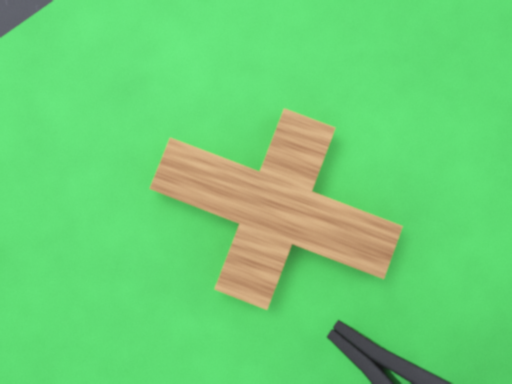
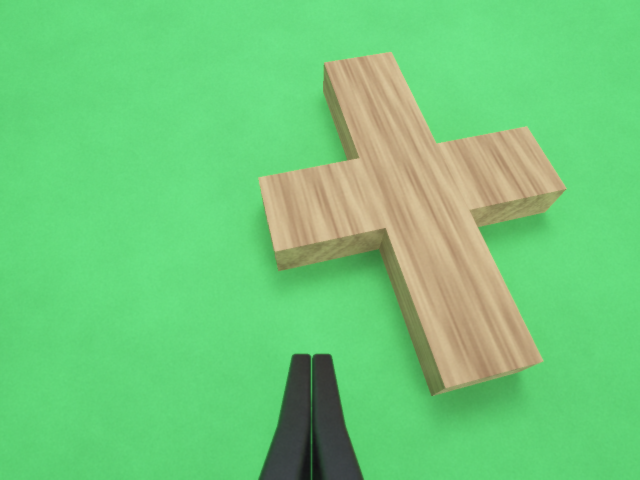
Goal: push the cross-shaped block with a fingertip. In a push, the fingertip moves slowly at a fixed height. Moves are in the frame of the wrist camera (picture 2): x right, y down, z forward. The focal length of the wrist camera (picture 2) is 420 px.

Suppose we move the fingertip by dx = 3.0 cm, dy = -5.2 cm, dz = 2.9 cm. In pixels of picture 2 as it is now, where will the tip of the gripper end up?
[398, 211]

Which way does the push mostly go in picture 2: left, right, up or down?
up

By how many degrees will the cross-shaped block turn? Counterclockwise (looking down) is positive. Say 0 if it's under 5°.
0
